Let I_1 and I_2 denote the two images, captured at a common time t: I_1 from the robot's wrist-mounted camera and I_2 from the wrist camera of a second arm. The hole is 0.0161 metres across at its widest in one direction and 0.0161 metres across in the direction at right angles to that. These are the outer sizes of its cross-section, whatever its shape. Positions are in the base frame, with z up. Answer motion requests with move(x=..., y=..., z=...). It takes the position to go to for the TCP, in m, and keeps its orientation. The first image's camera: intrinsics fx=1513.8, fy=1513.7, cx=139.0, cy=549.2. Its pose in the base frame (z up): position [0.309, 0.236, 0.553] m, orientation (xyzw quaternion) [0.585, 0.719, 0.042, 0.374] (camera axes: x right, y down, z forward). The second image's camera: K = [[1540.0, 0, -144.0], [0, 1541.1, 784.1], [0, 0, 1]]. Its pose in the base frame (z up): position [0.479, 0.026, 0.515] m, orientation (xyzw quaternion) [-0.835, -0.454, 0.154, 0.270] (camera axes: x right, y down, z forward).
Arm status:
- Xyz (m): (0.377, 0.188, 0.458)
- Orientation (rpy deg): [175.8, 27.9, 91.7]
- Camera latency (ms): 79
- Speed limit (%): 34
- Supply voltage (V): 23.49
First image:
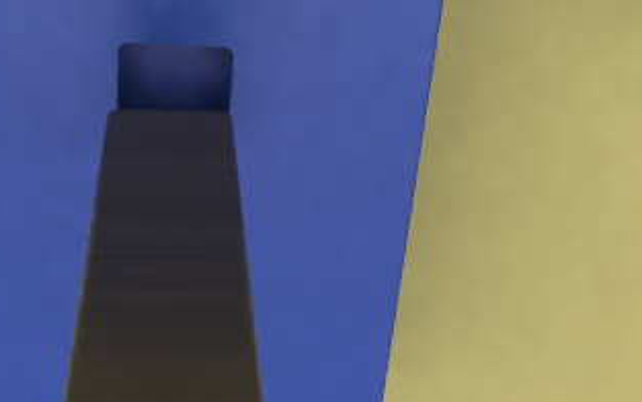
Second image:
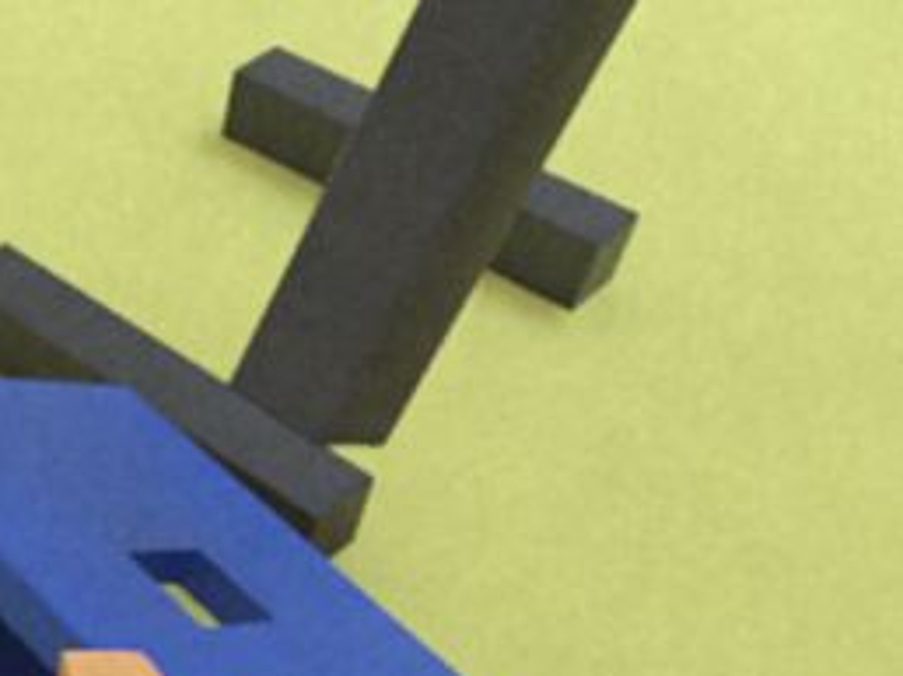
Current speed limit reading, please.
34%
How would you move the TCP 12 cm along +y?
move(x=0.377, y=0.308, z=0.458)
